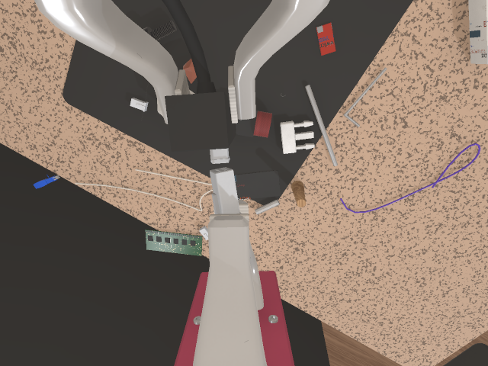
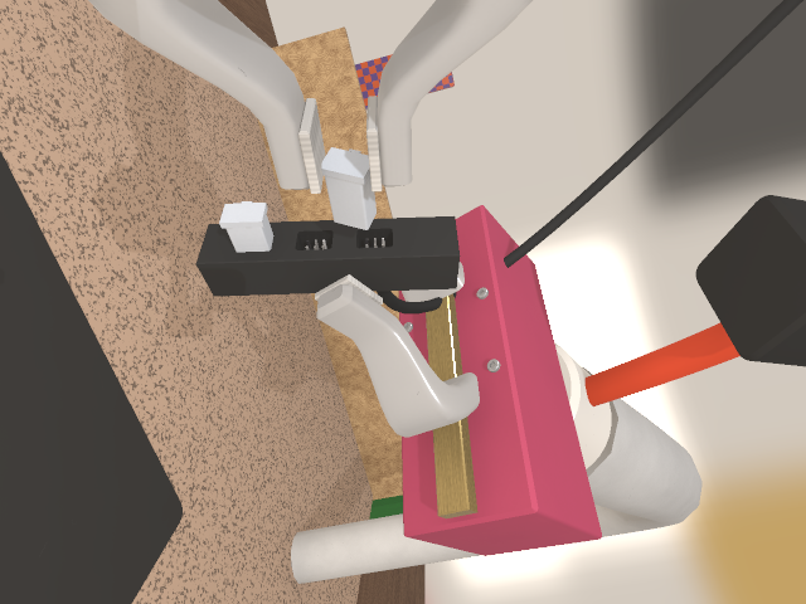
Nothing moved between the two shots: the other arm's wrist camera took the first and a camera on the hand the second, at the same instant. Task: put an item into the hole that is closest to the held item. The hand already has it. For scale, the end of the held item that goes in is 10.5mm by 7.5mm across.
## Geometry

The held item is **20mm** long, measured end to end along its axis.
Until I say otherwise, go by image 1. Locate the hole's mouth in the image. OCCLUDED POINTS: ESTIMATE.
(211, 143)
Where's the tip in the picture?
(220, 169)
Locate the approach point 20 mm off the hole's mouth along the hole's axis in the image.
(215, 194)
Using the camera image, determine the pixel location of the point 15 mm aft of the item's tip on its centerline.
(226, 205)
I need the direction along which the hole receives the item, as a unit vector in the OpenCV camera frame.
[-0.07, -0.98, -0.21]
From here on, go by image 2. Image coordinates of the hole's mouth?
(374, 238)
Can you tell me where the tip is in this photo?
(355, 217)
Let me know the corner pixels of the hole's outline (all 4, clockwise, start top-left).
(356, 229), (392, 228), (392, 247), (356, 248)
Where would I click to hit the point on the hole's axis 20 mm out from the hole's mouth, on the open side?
(369, 186)
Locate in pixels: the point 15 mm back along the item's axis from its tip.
(349, 177)
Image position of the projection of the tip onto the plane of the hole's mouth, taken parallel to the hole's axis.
(359, 244)
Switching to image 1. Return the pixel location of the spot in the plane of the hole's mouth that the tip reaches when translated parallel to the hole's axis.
(218, 142)
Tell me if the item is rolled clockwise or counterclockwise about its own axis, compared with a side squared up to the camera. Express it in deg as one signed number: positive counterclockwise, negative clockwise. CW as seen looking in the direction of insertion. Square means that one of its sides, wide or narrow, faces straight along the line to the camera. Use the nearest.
-14.3
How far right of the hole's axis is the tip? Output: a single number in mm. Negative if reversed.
2.9
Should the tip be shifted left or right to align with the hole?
left
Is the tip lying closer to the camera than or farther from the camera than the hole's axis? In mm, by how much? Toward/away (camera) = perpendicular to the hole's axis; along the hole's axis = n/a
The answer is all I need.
farther, 4.3 mm
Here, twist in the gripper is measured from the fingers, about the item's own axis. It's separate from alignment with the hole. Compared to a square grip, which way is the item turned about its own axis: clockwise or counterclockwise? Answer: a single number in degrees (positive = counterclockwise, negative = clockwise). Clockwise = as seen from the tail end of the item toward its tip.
-20.4
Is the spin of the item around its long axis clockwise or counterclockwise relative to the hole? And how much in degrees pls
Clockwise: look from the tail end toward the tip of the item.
clockwise, 20.4°
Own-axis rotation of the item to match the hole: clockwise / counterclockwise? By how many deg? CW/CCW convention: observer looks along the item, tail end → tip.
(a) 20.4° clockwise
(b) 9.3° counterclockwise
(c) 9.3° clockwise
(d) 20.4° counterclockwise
d
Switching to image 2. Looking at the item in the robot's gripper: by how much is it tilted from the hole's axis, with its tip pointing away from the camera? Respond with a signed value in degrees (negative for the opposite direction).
4.6
